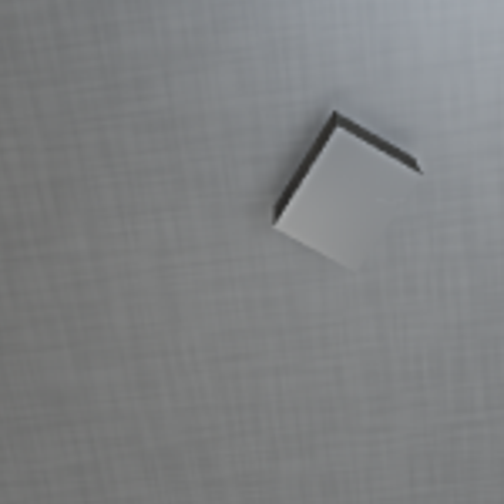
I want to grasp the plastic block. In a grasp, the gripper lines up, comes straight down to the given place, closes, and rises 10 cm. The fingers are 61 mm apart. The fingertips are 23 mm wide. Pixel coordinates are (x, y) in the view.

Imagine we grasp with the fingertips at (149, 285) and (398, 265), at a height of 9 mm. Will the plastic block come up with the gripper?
No
